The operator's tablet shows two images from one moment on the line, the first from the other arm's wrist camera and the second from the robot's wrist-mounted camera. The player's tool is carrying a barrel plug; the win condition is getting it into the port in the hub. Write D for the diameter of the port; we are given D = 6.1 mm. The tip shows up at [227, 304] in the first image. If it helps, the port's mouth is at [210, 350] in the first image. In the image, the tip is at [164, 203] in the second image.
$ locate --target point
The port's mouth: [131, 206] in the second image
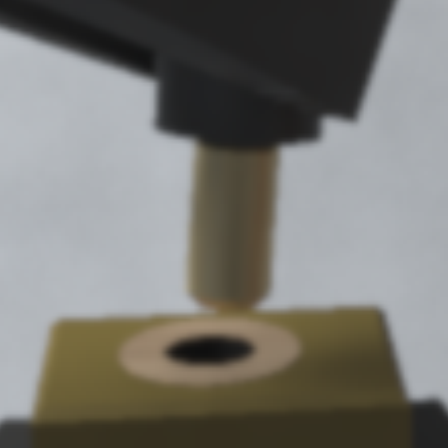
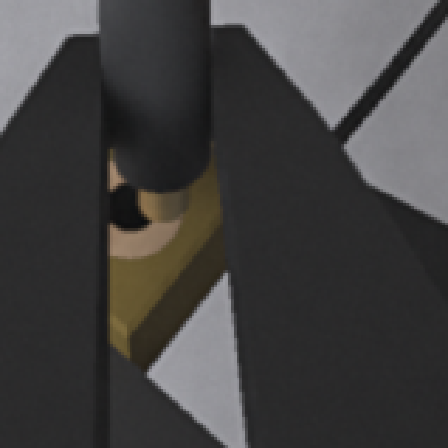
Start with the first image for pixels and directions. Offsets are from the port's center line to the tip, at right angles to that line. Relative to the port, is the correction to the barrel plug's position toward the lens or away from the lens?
Away from the lens

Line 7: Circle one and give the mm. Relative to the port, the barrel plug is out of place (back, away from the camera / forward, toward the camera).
Forward, toward the camera, 4 mm

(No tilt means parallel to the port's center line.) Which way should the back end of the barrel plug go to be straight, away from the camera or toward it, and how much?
Toward the camera, 6 degrees.

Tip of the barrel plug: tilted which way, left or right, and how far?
6° to the left

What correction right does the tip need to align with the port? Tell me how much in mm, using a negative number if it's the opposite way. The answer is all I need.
-1

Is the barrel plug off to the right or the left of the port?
It's off to the right.
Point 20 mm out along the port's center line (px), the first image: [199, 52]
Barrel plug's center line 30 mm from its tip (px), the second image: [155, 36]
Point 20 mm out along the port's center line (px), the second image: [124, 128]
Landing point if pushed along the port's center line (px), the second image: [165, 219]
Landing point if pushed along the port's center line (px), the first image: [229, 372]

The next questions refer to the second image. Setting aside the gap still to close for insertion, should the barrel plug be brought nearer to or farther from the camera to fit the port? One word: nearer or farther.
farther

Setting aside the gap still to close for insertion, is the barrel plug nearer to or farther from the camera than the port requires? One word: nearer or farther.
nearer
